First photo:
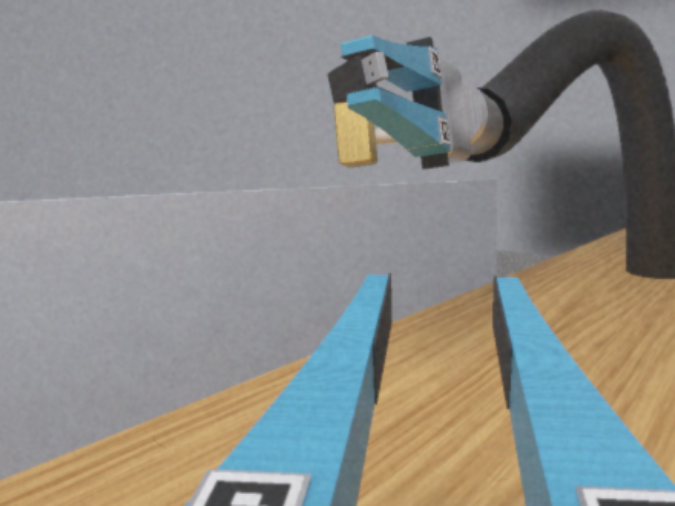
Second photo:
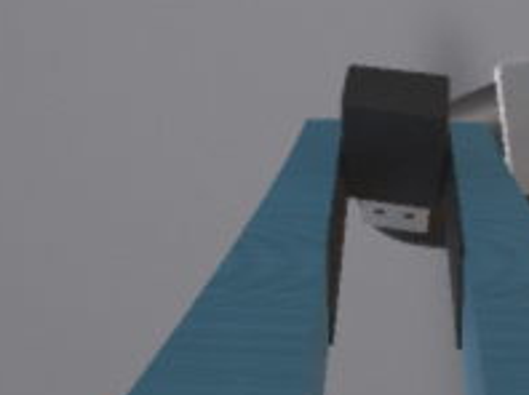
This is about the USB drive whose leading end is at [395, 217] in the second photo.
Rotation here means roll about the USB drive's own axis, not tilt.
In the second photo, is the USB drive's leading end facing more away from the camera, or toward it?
away
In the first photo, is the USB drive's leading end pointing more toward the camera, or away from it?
toward
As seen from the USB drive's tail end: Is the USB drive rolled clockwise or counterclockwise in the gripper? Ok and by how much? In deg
clockwise, 7 degrees
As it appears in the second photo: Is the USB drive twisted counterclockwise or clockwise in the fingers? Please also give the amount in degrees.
clockwise, 7 degrees
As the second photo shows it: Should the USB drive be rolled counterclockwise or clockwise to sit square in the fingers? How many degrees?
counterclockwise, 7 degrees
